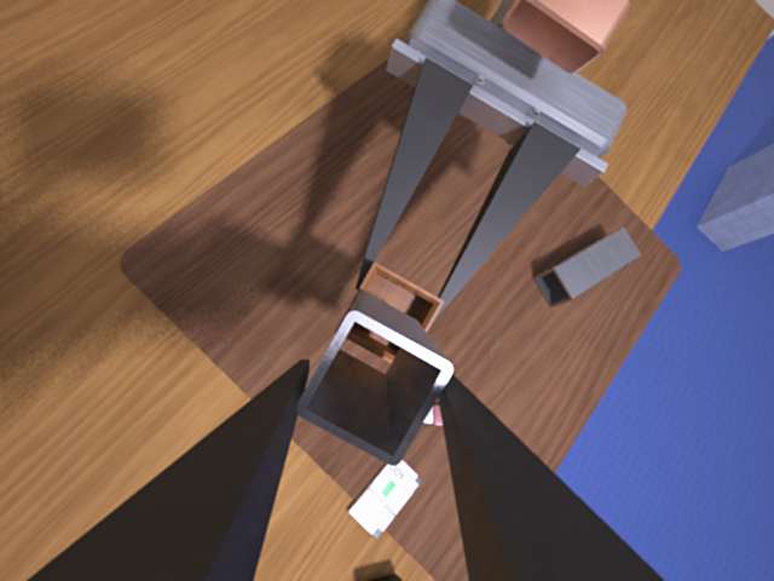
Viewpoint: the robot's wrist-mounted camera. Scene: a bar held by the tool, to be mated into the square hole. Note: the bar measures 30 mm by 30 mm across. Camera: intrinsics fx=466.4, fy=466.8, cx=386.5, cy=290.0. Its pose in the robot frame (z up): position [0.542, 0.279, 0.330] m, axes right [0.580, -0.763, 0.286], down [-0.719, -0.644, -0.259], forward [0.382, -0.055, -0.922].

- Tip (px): [374, 335]
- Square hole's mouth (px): [389, 316]
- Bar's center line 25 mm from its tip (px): [374, 345]
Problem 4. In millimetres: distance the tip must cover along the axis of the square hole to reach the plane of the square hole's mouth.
Can't tell exactly when looking along the axis: probably 6 to 28 mm. A look from the side would settle it.
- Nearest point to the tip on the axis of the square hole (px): [390, 320]
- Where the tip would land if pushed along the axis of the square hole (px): [374, 331]
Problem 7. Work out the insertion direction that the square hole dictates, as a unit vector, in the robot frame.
[0.41, 0.00, -0.91]
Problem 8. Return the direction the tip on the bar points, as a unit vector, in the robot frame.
[0.41, 0.00, -0.91]
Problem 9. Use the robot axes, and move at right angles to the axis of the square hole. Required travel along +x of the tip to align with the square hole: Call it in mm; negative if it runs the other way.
9.0
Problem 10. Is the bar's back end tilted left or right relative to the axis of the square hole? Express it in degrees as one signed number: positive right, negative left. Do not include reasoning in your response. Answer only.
0
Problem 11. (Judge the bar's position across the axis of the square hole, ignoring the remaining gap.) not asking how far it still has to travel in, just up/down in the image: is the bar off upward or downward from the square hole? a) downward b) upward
a
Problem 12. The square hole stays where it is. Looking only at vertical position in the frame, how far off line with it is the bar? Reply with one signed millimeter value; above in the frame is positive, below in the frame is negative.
-6.8 mm
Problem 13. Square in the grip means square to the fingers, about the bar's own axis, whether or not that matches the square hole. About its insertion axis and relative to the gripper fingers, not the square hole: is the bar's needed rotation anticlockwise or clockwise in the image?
anticlockwise
